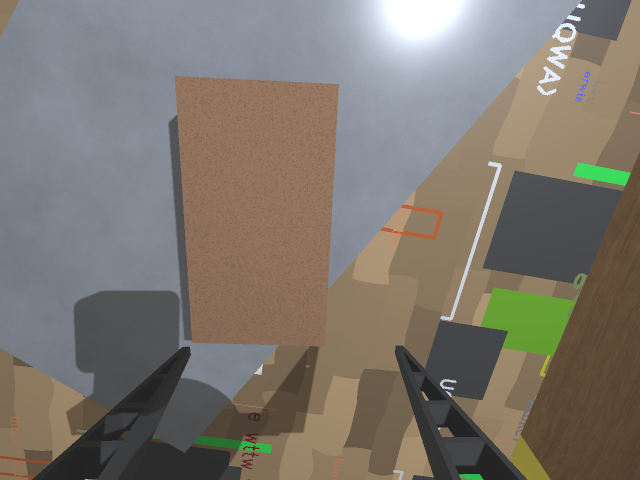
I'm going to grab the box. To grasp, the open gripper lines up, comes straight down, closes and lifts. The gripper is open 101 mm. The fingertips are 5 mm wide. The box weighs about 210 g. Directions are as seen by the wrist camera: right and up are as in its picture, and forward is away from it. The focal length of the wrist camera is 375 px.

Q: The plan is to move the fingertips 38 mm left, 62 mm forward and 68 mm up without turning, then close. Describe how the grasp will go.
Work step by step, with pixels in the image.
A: Open fingertips: (165, 219) and (319, 219)
Their height above the table: 35 mm
Way in: a finger hits the box at (319, 225).
Answer: A finger hits the box on the way in.
